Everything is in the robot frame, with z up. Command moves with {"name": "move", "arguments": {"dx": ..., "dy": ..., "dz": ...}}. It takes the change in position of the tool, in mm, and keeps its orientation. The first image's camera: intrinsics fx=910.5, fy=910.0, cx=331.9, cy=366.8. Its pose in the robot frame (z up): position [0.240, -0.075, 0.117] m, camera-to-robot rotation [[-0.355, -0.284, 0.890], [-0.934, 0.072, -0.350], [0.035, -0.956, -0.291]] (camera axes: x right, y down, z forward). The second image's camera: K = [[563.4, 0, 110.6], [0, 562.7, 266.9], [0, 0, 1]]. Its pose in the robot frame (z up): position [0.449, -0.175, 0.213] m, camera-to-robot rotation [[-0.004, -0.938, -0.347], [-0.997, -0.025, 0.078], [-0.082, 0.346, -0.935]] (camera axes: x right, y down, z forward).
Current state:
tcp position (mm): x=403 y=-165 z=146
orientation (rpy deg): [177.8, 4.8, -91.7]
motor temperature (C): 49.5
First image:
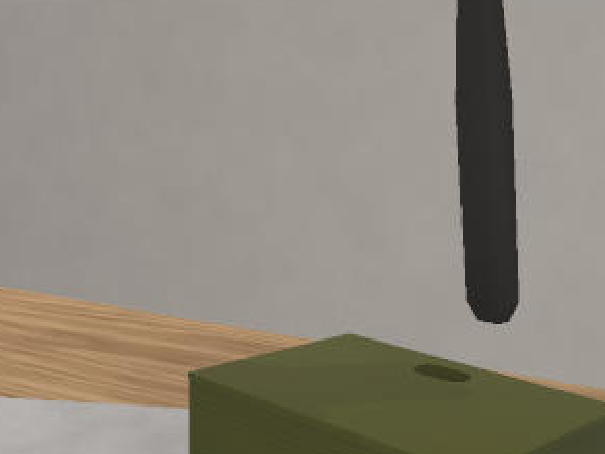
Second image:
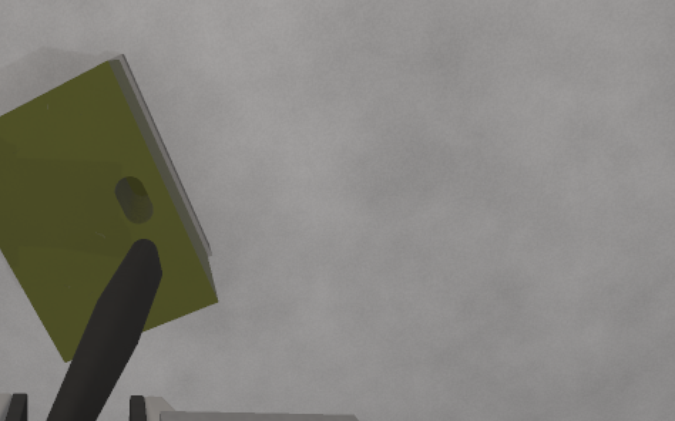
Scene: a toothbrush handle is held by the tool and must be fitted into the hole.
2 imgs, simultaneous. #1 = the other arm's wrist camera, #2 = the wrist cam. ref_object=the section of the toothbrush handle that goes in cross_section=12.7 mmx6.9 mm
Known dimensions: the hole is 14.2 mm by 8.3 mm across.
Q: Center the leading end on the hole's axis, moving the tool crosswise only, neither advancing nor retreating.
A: {"name": "move", "arguments": {"dx": 12, "dy": 5, "dz": 0}}
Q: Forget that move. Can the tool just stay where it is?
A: {"name": "move", "arguments": {"dx": 0, "dy": 0, "dz": 0}}
